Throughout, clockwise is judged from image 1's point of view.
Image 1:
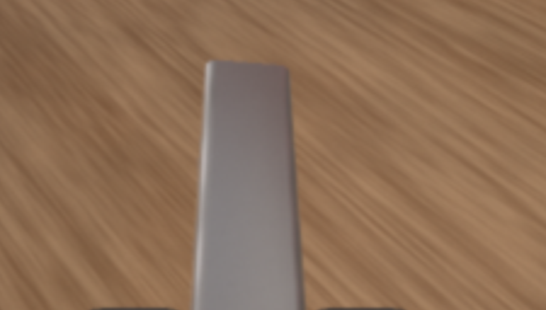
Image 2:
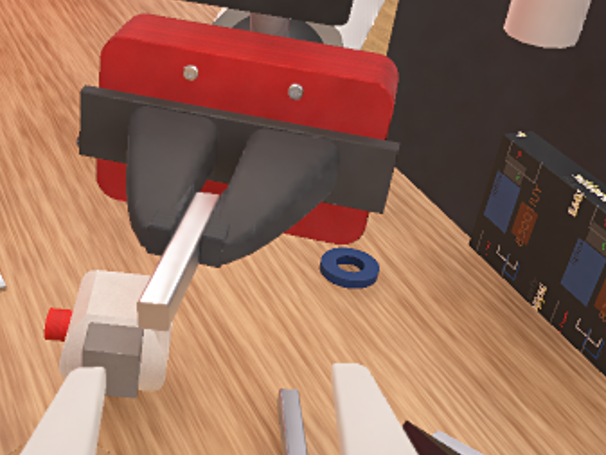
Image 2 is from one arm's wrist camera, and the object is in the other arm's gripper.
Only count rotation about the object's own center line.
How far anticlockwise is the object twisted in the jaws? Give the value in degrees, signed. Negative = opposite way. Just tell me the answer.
-6
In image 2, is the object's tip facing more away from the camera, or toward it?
toward
